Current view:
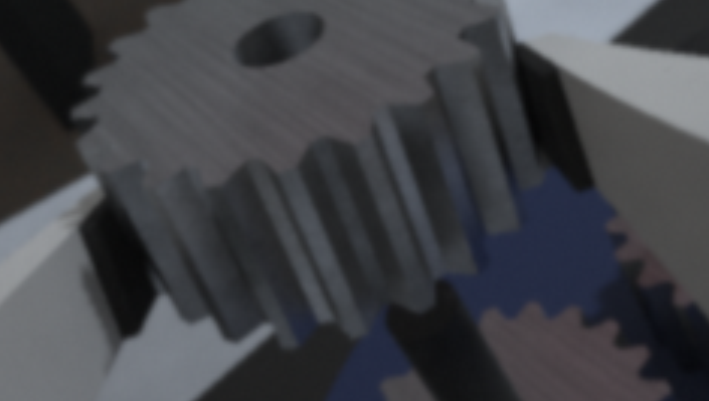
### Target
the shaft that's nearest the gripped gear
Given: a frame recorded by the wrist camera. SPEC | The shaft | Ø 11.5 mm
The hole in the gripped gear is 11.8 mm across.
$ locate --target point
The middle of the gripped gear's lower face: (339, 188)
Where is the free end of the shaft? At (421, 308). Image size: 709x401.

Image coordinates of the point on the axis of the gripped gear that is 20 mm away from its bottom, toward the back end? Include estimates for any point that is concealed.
(288, 64)

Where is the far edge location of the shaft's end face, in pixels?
(406, 285)

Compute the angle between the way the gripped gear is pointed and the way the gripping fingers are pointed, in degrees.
67°

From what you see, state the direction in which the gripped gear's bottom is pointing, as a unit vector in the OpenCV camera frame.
[0.33, 0.80, 0.50]

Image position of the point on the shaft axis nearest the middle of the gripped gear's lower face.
(340, 180)

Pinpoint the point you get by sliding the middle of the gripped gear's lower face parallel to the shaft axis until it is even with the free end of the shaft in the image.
(420, 317)

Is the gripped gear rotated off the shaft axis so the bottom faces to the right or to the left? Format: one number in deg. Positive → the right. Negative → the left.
-8

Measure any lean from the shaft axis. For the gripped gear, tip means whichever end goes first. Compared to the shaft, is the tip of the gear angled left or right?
Left.

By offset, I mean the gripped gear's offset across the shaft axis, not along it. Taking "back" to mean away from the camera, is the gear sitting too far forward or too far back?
too far forward

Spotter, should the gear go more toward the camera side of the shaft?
No
